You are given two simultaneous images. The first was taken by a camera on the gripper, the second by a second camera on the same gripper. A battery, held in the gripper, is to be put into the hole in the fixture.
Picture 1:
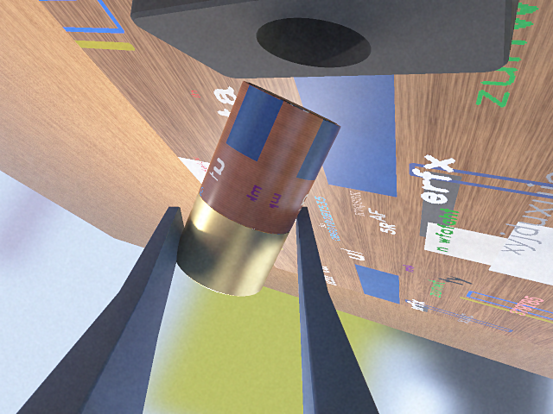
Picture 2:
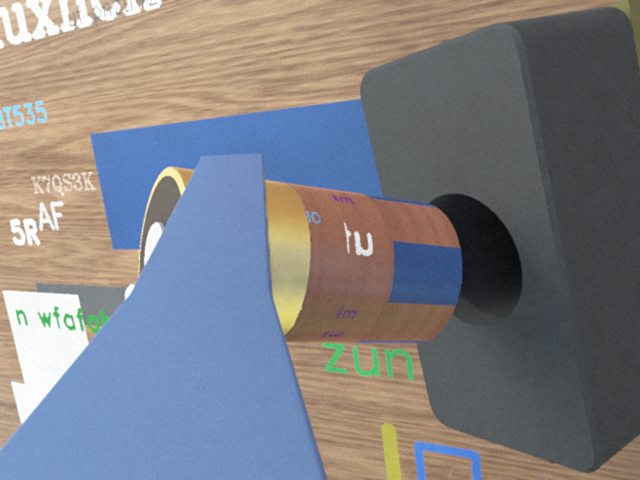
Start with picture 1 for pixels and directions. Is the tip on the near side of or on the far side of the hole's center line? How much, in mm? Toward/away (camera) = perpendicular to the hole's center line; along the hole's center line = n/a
0.3 mm to the near side

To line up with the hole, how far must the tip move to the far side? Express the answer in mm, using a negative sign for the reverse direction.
0.3

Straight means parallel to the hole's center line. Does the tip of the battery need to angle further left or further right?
Further left

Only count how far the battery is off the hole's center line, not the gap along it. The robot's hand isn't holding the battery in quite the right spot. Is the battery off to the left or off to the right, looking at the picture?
It's off to the left.

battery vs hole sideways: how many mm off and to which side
3.3 mm, left

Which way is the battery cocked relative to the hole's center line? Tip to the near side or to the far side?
near side
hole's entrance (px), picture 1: (312, 46)
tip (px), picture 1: (293, 103)
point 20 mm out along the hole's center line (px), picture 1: (302, 111)
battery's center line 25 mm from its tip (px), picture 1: (260, 175)
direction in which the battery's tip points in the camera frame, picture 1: [0.41, -0.87, -0.27]
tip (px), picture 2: (415, 272)
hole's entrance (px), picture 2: (464, 260)
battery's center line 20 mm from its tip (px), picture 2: (343, 266)
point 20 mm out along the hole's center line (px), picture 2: (406, 285)
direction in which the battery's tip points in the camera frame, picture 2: [0.88, 0.09, 0.48]
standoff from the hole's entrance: 18.1 mm
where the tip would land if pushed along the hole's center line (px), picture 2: (467, 250)
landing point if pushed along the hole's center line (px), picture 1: (302, 44)

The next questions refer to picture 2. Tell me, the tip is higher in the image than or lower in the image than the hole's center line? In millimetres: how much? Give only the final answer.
2.0 mm higher

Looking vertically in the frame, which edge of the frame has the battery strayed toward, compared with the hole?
The top edge

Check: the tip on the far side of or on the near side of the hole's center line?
near side

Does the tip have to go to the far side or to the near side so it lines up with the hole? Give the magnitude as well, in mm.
2.6 mm to the far side
